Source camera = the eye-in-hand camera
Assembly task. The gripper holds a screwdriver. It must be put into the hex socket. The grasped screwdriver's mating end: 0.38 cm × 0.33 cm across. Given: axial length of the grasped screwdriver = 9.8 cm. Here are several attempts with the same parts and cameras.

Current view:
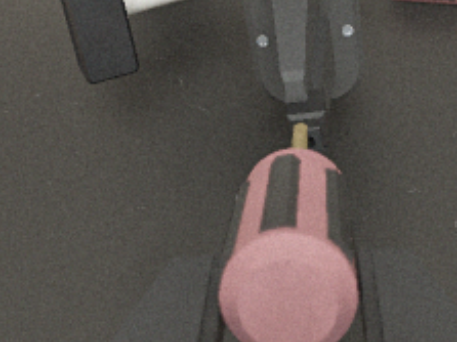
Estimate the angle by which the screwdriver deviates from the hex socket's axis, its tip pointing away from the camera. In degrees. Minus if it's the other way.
10
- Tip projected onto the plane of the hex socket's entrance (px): [300, 125]
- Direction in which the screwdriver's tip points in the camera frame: [0.01, -0.24, 0.97]

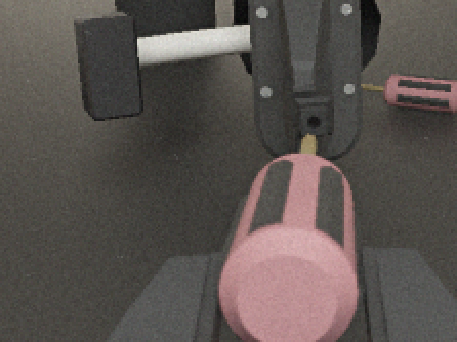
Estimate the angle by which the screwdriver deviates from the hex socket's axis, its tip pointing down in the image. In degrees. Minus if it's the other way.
0
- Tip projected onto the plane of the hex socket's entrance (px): [309, 130]
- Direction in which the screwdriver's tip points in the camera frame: [0.03, -0.20, 0.98]
